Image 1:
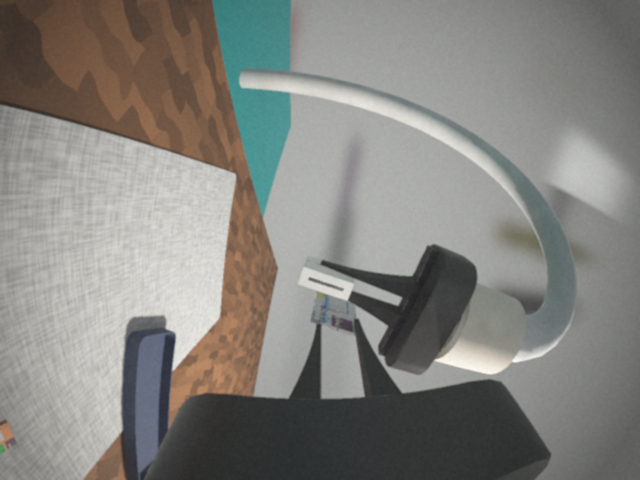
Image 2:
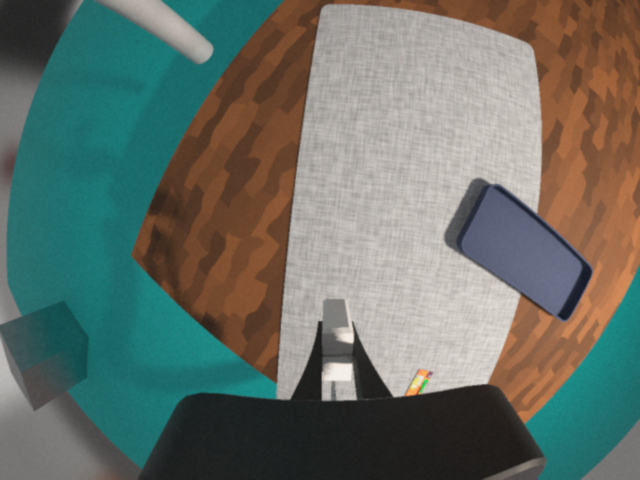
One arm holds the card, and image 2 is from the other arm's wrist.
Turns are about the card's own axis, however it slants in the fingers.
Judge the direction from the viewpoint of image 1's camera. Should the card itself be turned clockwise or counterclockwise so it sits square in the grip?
counterclockwise

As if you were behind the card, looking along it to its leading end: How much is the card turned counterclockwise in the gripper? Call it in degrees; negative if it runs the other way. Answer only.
-22

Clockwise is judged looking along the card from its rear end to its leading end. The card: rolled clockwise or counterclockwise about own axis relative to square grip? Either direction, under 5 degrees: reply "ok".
clockwise
